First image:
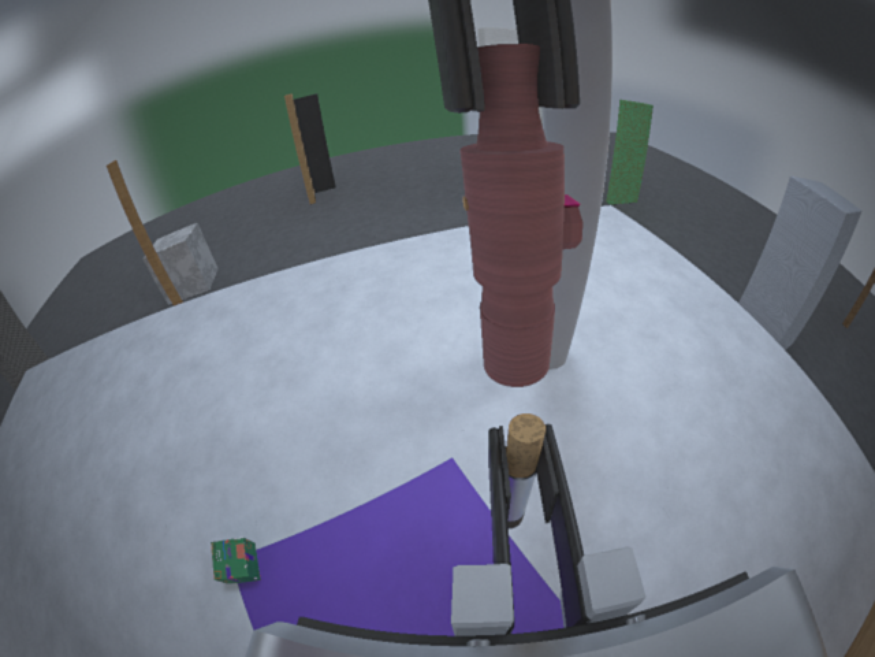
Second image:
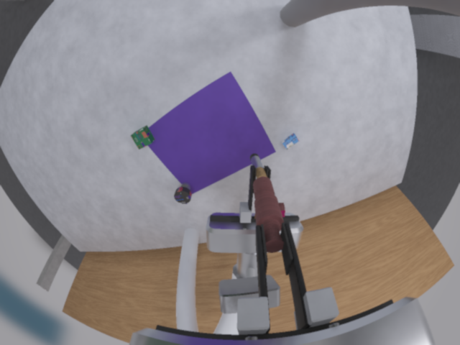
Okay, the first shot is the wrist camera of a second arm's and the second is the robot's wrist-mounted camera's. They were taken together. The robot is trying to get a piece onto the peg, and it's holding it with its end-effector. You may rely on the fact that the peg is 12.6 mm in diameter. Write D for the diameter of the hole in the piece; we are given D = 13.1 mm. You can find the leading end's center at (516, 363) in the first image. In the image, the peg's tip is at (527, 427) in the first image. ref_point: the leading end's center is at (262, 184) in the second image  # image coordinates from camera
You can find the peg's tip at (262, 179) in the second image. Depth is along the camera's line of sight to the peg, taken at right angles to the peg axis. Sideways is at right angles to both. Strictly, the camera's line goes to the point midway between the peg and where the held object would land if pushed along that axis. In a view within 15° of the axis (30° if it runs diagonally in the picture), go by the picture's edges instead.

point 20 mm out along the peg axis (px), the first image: (534, 385)
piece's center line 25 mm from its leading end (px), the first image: (517, 292)
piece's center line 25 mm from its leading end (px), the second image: (265, 198)
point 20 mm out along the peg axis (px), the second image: (265, 188)
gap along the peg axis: 23.3 mm
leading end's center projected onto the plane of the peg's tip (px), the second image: (259, 174)
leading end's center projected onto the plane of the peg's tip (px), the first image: (511, 413)
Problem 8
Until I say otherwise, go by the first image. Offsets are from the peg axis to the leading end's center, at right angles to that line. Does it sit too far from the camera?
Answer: Yes.
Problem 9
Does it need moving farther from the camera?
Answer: No.
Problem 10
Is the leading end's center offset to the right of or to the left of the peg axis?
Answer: left
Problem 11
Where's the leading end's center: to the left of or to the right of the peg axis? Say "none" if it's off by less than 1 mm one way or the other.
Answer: left
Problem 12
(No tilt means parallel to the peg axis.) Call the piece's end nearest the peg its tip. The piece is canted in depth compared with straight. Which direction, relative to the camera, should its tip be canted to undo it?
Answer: Toward the camera
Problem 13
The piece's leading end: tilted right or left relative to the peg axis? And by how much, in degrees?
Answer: 2° right
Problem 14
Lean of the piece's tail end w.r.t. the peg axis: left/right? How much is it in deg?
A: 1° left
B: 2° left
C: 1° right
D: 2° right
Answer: B
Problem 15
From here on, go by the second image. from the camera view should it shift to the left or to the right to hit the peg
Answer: to the right
